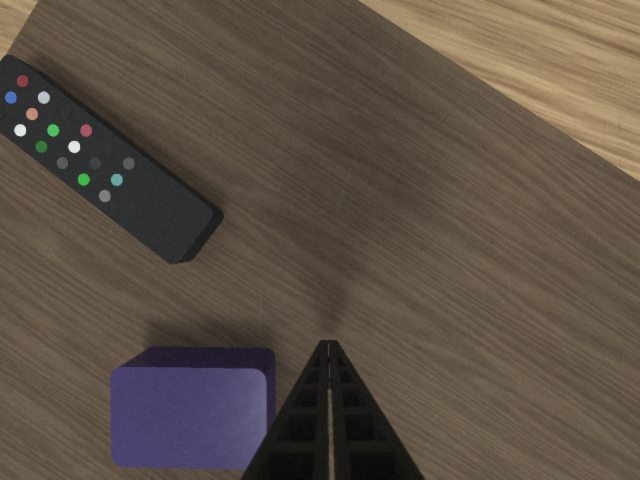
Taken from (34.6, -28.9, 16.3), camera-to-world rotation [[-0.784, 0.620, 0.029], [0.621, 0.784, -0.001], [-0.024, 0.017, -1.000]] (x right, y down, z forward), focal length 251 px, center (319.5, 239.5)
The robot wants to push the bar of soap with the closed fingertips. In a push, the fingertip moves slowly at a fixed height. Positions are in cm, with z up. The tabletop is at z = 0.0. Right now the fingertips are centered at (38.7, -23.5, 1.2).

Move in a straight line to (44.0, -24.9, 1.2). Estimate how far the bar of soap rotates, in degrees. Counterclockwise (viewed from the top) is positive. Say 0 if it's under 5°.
0
